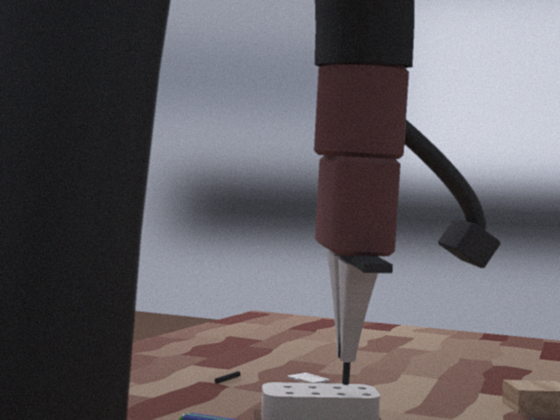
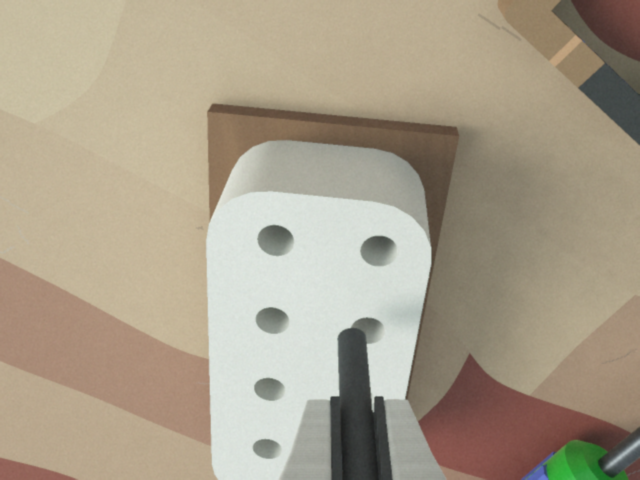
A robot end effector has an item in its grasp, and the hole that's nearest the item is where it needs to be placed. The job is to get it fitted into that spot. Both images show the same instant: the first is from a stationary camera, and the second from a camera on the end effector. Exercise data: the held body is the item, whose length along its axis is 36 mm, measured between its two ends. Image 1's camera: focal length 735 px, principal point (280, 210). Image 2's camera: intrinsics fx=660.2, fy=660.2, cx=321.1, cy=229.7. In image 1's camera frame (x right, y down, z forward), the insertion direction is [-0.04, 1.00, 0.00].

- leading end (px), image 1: (345, 384)
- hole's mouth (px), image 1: (341, 394)
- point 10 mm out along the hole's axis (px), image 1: (341, 379)
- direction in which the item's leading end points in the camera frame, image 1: [-0.05, 1.00, 0.08]
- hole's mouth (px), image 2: (367, 330)
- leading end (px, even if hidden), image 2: (351, 336)
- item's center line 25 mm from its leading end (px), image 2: (358, 449)
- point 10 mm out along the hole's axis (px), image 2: (366, 367)
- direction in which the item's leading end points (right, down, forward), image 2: [0.00, -0.52, 0.85]
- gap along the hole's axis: 6 mm
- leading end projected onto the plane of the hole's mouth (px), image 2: (352, 315)
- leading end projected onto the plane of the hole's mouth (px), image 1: (345, 393)
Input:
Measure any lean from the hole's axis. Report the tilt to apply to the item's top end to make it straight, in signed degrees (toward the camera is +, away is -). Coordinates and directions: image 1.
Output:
-4°
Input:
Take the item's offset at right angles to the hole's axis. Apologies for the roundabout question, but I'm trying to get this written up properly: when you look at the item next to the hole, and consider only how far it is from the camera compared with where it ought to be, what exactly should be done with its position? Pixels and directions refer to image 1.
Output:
Move it closer to the camera
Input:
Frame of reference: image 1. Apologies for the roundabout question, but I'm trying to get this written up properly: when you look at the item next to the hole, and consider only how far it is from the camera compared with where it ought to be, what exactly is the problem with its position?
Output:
It's too far from the camera
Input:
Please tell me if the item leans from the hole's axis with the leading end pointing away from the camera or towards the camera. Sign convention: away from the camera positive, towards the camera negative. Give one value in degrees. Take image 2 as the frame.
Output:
0
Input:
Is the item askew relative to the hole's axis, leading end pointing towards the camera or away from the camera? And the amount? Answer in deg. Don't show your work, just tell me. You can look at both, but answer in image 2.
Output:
0°
